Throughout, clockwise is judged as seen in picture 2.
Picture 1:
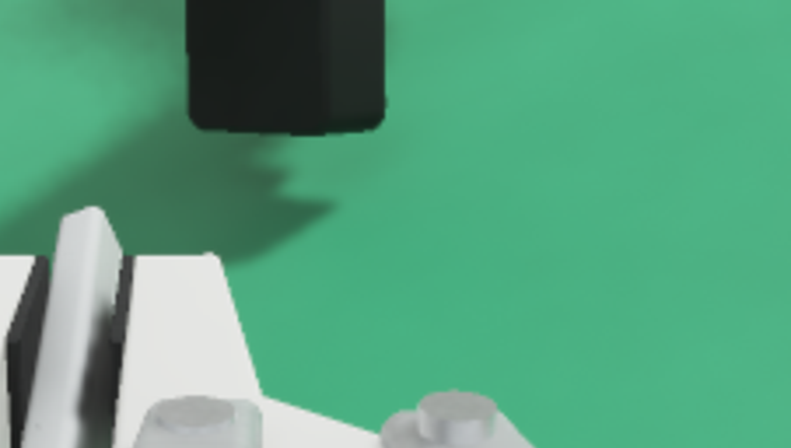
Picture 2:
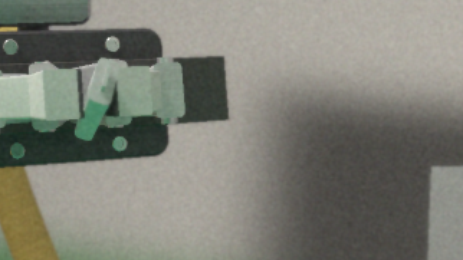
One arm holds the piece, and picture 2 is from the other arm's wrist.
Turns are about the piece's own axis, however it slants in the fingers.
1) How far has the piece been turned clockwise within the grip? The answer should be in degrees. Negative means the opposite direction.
21
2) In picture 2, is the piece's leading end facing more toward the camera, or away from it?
toward
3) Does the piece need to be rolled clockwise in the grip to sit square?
no
